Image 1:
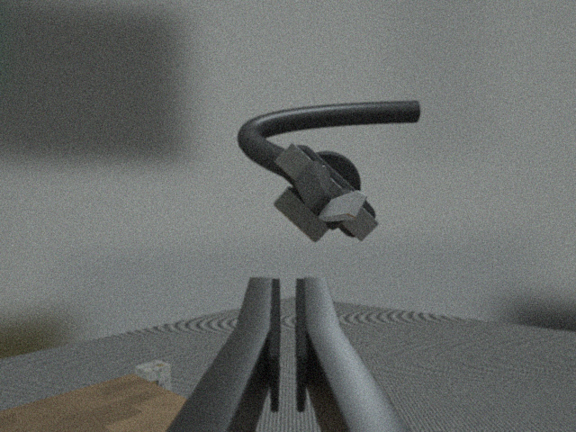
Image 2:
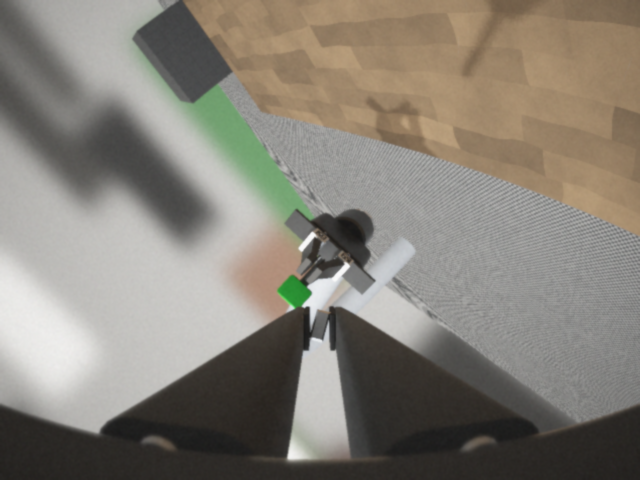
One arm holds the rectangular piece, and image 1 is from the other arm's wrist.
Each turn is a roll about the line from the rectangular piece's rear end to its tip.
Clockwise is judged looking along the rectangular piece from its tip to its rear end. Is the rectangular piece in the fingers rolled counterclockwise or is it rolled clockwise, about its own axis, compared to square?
Counterclockwise

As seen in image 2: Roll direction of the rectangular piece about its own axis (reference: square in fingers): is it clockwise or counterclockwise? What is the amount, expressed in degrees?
Clockwise, 15°

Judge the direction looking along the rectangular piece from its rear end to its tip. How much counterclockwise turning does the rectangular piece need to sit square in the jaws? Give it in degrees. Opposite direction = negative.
15

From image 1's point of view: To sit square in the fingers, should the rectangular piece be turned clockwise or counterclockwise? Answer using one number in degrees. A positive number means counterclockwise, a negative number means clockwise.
-15
